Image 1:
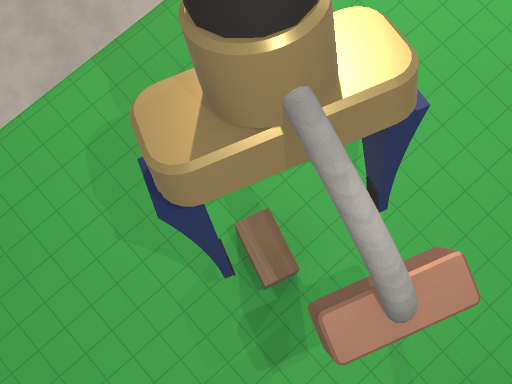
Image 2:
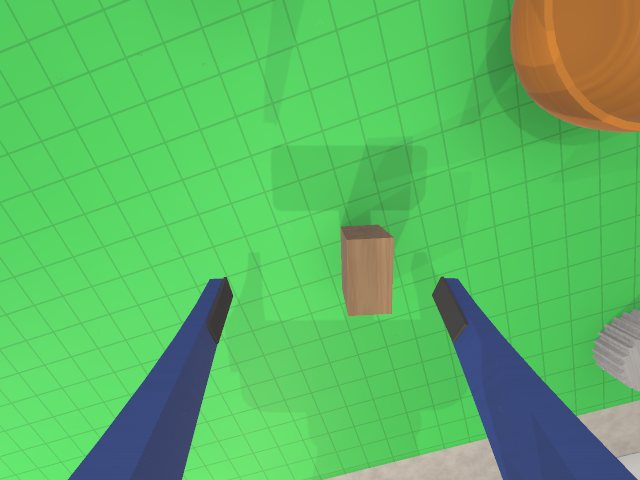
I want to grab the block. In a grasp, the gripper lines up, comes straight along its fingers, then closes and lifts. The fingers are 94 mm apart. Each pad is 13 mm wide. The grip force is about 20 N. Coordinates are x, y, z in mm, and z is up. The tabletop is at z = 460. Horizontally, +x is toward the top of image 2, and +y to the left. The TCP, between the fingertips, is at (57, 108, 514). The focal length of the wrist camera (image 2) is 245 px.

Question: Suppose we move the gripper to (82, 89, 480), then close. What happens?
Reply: It's held firmly, and lifts cleanly.

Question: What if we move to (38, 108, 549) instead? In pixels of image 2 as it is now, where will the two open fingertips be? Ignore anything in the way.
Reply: (201, 385) and (477, 382)

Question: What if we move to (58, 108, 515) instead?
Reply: (229, 287) and (437, 286)

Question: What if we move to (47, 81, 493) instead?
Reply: (294, 287) and (464, 287)

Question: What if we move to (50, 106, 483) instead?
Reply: (252, 275) and (413, 274)

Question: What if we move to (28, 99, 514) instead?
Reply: (255, 341) and (447, 340)

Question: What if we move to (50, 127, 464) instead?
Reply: (227, 263) and (370, 263)

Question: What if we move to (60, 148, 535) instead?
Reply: (99, 307) and (357, 306)

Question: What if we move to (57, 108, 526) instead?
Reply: (220, 299) and (449, 298)
